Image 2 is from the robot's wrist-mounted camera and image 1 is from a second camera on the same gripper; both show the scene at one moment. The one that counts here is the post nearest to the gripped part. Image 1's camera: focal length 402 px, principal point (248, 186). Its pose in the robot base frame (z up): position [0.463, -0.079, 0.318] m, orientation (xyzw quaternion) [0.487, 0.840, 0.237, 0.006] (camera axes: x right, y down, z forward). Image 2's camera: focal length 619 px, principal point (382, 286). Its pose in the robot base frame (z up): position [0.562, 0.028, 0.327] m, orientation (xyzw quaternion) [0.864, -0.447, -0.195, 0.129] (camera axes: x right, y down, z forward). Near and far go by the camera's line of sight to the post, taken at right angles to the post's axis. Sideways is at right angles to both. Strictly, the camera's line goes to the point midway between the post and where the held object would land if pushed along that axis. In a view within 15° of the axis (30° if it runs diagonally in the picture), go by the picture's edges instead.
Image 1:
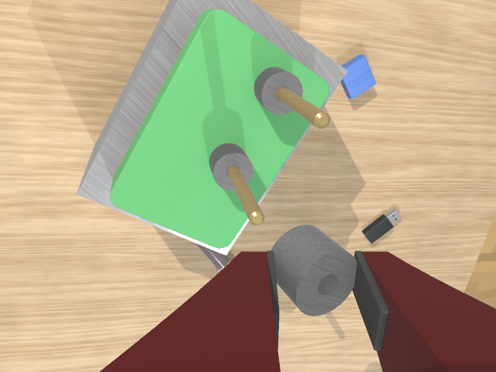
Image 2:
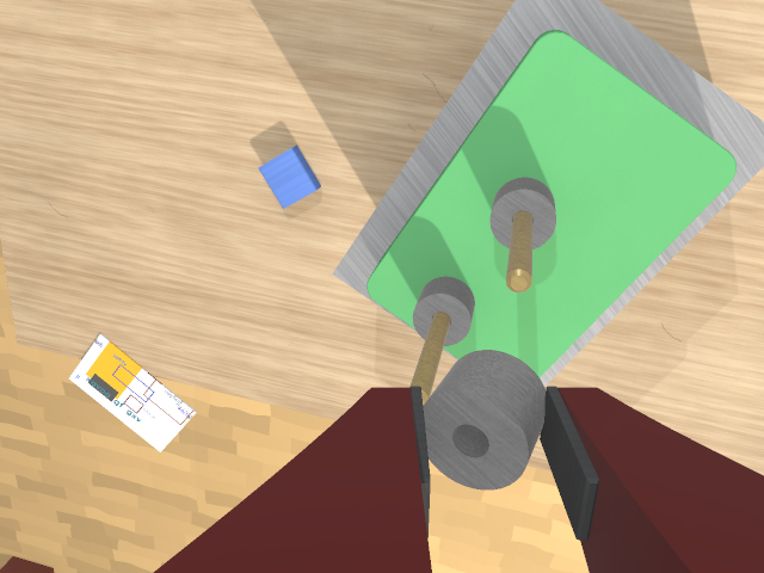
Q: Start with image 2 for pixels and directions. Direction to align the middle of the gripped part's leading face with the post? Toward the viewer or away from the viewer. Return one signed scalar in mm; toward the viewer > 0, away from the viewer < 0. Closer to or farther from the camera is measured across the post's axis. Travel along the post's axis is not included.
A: 8.5
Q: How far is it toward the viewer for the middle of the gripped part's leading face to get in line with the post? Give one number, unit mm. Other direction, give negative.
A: 8.5
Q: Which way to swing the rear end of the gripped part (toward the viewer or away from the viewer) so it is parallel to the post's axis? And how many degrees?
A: away, 0.4 degrees
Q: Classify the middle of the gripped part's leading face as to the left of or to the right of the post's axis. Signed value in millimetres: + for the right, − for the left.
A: -2.8
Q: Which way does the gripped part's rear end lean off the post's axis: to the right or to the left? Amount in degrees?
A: left, 13.3 degrees
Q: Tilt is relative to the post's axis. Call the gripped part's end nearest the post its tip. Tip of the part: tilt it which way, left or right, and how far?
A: 13.3° to the left
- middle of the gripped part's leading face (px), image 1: (296, 254)
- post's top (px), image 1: (257, 219)
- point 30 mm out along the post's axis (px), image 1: (279, 262)
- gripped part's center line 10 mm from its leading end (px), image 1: (315, 272)
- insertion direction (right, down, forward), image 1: [-0.22, -0.40, 0.89]
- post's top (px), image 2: (518, 282)
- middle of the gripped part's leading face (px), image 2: (496, 396)
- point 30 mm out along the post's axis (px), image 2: (515, 339)
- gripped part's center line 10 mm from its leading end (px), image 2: (480, 423)
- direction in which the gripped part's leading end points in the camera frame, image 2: [0.44, -0.36, 0.82]
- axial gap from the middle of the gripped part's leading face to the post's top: 38.6 mm
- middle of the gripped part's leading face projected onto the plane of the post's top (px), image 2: (504, 312)
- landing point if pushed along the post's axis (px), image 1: (264, 200)
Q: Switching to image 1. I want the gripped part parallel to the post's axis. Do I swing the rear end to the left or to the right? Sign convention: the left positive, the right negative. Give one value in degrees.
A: 11.9
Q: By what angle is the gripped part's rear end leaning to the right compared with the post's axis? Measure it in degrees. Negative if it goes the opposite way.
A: 11.9
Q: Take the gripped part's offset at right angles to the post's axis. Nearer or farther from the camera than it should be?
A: nearer
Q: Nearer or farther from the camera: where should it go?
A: farther
